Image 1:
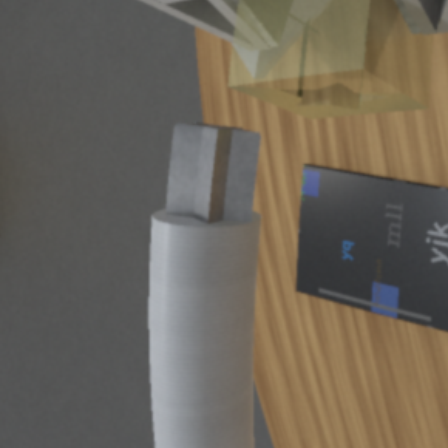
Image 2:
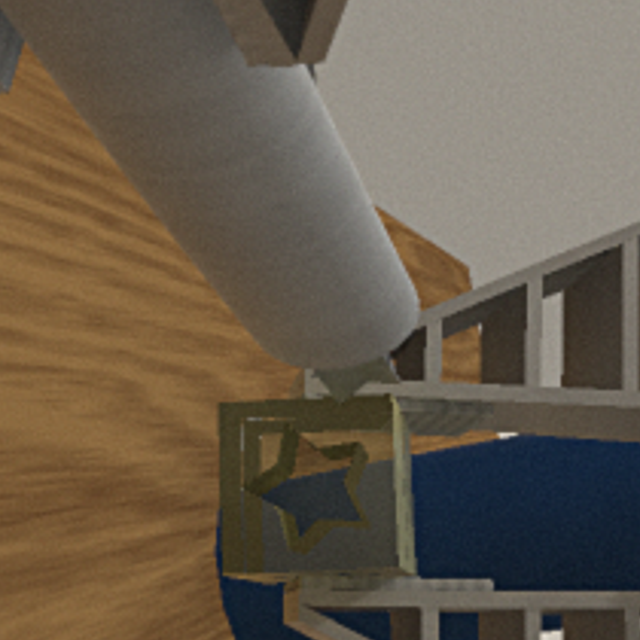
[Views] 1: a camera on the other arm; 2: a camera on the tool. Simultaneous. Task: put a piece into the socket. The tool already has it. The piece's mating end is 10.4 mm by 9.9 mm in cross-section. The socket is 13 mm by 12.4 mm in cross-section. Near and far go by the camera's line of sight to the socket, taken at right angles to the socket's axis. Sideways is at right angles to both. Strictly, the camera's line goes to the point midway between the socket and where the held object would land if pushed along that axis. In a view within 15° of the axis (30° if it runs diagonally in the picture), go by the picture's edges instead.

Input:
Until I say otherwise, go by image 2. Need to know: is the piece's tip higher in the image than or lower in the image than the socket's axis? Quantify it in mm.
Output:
12.3 mm higher
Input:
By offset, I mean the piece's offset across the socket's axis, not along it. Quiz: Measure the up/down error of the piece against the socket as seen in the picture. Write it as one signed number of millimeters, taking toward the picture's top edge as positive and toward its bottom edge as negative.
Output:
+12.3 mm
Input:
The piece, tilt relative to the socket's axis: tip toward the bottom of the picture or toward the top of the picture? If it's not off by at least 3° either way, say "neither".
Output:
down
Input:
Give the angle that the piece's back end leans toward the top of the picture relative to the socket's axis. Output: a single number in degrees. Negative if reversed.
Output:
11
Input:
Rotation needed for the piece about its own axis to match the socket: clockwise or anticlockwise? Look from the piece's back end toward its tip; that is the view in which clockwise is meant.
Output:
anticlockwise
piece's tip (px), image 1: (218, 126)
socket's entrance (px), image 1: (332, 97)
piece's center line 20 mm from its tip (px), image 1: (204, 297)
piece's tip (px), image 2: (361, 356)
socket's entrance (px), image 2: (306, 483)
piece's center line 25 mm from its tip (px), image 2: (284, 238)
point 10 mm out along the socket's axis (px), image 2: (289, 472)
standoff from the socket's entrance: 3.7 mm
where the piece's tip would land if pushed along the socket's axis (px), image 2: (365, 364)
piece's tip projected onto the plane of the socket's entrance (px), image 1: (221, 95)
